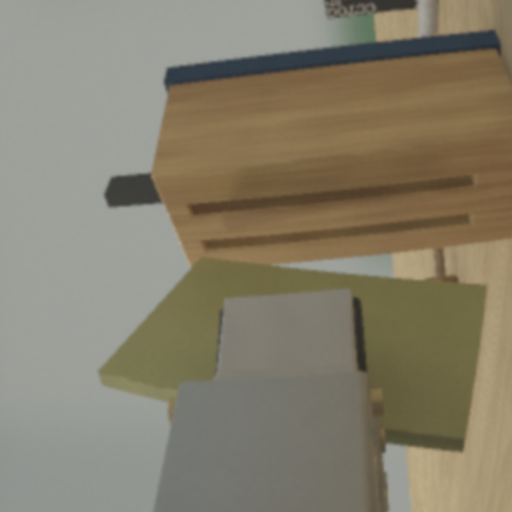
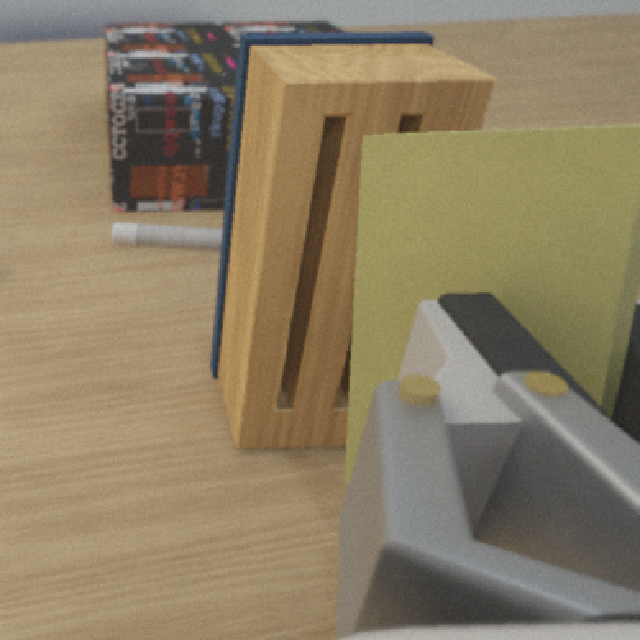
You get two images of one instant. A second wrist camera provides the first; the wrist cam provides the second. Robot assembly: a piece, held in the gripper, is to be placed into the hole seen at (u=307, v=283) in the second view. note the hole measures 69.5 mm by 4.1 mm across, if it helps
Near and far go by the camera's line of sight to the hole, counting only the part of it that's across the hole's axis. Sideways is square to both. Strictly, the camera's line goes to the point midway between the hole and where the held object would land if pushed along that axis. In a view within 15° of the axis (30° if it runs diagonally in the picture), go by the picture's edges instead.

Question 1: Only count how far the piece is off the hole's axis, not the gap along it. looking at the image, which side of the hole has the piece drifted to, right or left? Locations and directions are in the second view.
right

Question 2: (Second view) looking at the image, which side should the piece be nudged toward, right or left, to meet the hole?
left

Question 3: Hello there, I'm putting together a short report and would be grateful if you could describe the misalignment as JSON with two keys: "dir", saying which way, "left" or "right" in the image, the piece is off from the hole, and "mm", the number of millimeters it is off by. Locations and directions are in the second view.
{"dir": "right", "mm": 5.1}

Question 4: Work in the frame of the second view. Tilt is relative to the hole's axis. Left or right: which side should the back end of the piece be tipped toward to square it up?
Left

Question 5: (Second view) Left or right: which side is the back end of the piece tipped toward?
Right
